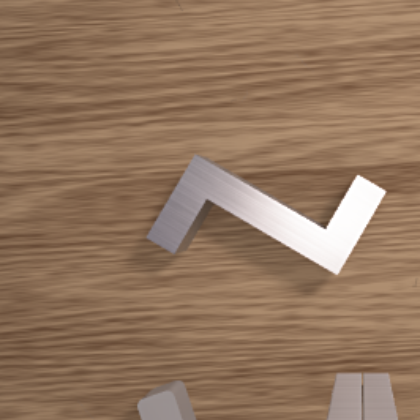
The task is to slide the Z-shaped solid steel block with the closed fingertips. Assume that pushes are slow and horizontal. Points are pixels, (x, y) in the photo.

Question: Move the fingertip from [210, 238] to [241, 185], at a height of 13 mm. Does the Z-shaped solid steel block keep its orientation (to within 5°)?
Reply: No
